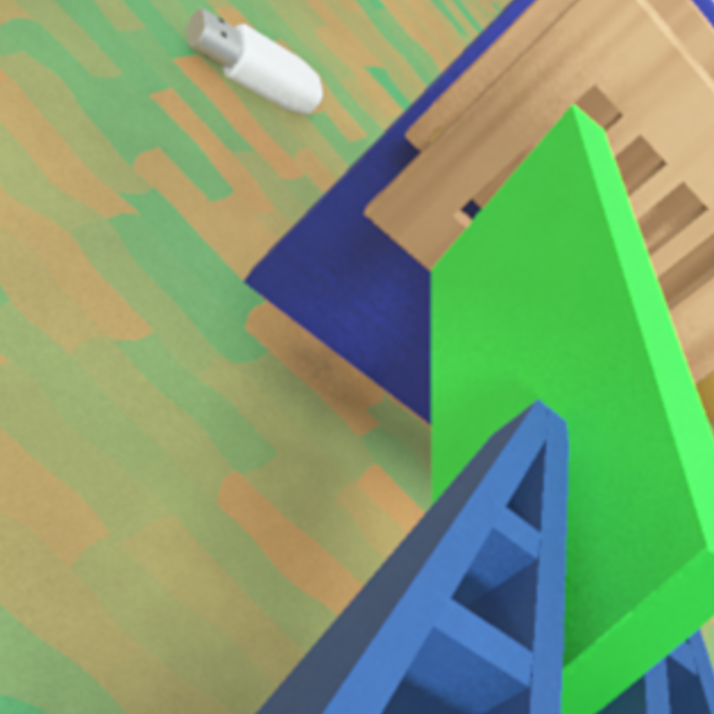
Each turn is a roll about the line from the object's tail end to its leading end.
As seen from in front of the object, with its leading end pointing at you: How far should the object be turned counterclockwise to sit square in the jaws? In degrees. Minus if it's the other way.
5
